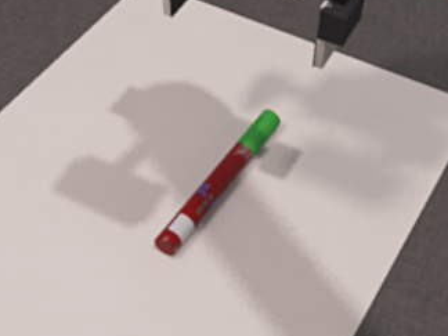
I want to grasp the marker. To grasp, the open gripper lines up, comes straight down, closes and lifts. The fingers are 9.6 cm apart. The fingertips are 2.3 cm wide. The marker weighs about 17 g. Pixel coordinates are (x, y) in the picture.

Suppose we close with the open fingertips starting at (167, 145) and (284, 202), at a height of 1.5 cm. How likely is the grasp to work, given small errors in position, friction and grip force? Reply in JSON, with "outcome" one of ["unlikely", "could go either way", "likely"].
{"outcome": "unlikely"}
